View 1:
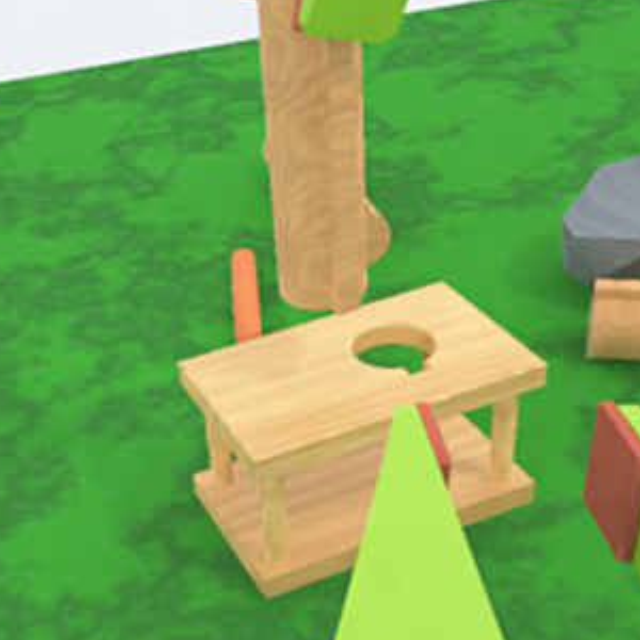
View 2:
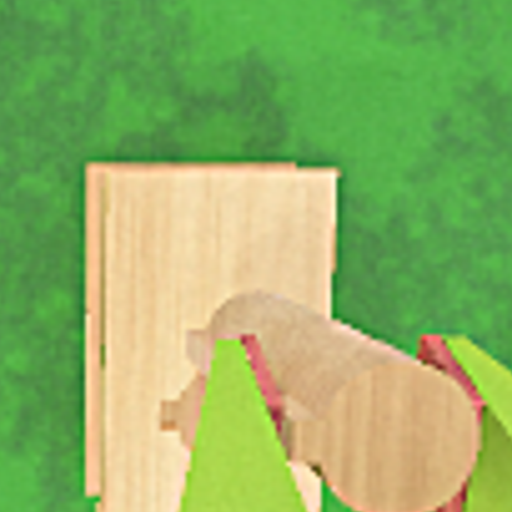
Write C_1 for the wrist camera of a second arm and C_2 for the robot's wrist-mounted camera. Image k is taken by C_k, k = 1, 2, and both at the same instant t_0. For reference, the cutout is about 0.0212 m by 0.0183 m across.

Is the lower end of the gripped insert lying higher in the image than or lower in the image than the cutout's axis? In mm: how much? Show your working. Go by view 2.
Leading end at (256, 343), cutout at (227, 414)
Gap along the axis ≈ 18.7 mm
Pushed straight in, it lands at (234, 327)
Its miss has a component of 87.0 px up in the image
Scale that way ≈ 5.42 px/mm
Offset = 87.0 / 5.42 = 16.1 mm
So: 16.1 mm higher
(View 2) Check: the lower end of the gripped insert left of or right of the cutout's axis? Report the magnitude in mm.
0.7 mm right
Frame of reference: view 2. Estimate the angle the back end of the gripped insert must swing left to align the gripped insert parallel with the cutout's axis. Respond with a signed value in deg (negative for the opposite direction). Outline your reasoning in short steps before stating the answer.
Leading end at (256, 343)
50 mm back along its center line: (331, 395)
If it were straight, that would be at (335, 401)
The difference has a component of 4.8 px left
At about 7.49 px/mm, that's 4.8 / 7.49 = 0.6 mm
Its back end leans asin(0.6 / 50) = 1° that way, so its leading end points right
So: -1
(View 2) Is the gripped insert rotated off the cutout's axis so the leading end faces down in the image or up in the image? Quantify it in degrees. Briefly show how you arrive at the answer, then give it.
Leading end at (256, 343)
50 mm back along its center line: (331, 395)
If it were straight, that would be at (335, 401)
The difference has a component of 6.8 px up in the image
At about 7.47 px/mm, that's 6.8 / 7.47 = 0.9 mm
Its back end leans asin(0.9 / 50) = 1° that way, so its leading end points down in the image
So: 1 degree down
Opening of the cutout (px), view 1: (392, 344)
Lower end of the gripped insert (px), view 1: (322, 287)
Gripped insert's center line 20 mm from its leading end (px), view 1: (318, 197)
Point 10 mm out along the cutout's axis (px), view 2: (238, 426)
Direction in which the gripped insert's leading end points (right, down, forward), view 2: [-0.01, -0.21, 0.98]
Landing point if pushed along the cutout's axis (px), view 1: (326, 363)
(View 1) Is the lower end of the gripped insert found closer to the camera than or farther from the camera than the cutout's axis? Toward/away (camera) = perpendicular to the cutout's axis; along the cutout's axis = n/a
Closer
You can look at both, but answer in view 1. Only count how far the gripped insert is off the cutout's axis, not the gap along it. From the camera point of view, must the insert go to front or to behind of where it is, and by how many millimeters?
To behind, 6.8 mm
